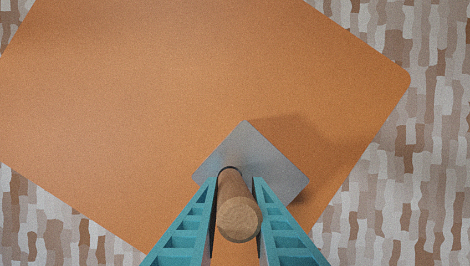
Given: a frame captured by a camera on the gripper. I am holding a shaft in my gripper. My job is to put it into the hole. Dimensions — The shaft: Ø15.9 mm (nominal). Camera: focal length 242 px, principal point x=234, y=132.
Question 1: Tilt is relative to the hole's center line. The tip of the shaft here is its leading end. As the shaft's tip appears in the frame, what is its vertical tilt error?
Tip tilted down
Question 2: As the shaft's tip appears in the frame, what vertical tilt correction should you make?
Tip tilted up
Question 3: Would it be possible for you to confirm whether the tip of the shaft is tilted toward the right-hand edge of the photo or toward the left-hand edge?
It is tilted toward the left-hand edge.
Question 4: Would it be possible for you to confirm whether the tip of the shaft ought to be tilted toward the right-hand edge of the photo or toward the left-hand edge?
It ought to be tilted toward the right-hand edge.
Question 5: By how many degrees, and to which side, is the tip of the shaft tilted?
4° to the left
